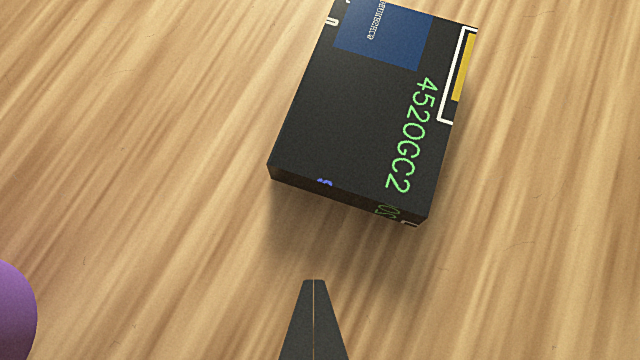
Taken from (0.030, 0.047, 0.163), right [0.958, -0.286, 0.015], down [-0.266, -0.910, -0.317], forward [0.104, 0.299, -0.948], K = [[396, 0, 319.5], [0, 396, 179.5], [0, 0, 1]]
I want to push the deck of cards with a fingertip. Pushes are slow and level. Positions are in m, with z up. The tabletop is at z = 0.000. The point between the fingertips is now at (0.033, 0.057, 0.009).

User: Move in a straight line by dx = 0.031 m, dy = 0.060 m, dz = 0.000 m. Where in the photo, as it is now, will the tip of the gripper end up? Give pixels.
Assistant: (345, 124)

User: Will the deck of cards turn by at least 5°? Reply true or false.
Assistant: true
